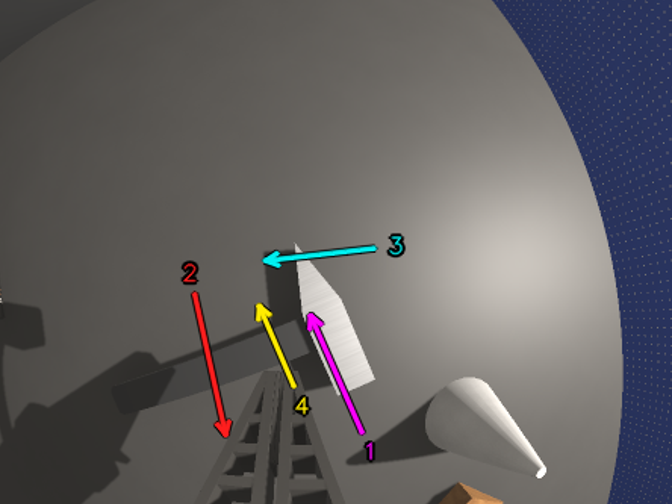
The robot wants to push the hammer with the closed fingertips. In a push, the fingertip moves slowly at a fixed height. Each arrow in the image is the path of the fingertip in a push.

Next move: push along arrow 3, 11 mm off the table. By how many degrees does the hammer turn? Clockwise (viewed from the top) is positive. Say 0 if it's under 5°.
-35
